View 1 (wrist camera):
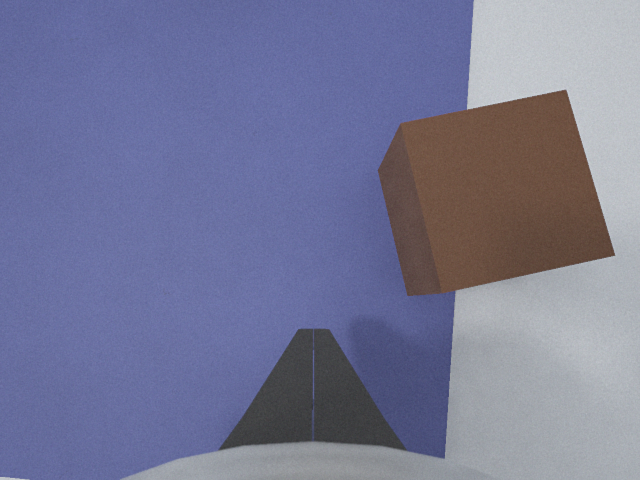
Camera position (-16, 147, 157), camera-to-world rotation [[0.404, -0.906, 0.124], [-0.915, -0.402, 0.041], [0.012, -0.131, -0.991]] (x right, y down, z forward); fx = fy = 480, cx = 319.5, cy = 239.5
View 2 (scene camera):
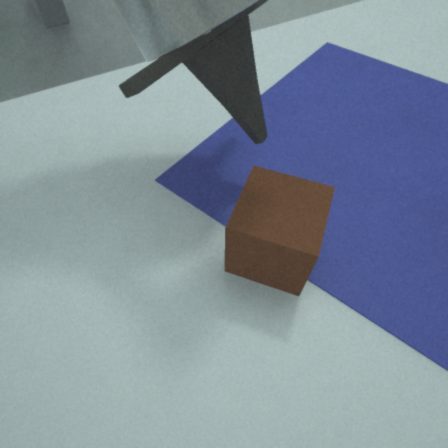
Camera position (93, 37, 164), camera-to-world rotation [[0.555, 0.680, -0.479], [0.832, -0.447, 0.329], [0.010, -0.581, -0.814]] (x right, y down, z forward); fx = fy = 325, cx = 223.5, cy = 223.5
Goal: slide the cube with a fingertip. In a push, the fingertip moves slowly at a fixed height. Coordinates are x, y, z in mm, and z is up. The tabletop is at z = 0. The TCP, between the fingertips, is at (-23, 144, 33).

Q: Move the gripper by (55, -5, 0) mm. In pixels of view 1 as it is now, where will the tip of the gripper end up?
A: (416, 150)

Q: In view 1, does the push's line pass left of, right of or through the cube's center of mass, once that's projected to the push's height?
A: Left of it

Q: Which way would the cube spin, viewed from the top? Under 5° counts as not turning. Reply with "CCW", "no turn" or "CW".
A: CW
